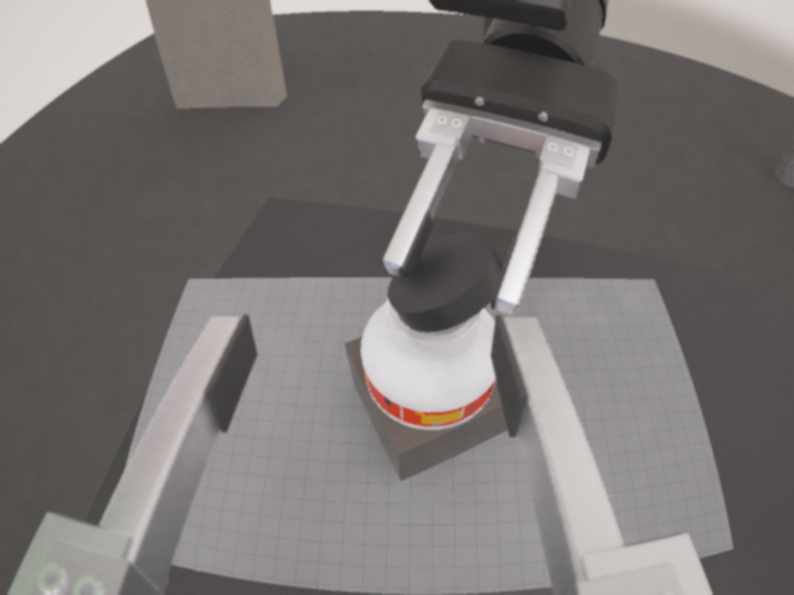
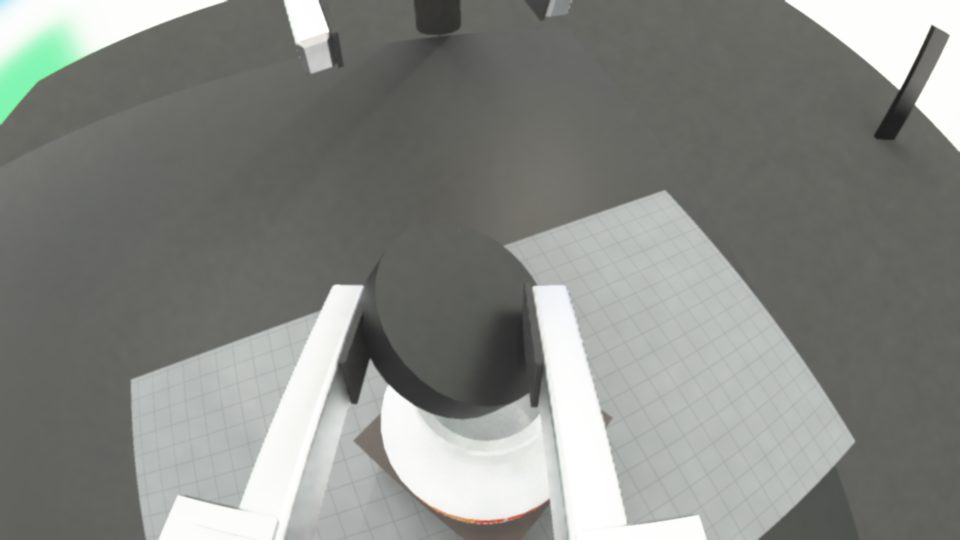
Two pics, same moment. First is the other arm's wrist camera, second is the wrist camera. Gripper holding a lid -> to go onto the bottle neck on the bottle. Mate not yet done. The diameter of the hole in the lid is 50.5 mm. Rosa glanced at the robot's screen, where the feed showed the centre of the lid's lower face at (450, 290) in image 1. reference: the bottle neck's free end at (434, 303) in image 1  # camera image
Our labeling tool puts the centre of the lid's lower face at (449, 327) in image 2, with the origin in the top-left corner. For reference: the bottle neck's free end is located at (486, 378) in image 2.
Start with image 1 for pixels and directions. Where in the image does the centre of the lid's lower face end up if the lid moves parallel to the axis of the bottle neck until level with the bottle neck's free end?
(448, 319)
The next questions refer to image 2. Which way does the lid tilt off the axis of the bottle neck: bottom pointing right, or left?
left
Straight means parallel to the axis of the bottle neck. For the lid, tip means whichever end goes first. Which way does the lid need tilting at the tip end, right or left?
Right
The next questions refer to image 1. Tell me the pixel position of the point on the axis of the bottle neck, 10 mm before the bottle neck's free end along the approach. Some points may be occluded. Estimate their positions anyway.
(434, 290)
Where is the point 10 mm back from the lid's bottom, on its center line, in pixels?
(441, 274)
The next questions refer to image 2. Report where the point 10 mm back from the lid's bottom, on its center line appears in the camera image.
(467, 311)
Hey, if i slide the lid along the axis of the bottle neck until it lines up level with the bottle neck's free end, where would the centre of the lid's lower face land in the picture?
(453, 360)
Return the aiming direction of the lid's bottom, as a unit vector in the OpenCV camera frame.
[-0.52, 0.51, 0.69]
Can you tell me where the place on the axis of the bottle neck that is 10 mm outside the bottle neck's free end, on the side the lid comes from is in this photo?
(486, 366)
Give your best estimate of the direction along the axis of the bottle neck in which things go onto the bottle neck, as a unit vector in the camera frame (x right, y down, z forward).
[0.00, 0.59, 0.80]
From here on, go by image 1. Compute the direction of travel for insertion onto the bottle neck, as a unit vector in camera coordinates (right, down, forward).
[0.02, 0.63, 0.77]
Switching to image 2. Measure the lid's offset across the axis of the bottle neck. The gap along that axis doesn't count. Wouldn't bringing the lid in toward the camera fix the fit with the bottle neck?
Yes
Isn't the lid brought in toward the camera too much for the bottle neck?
No
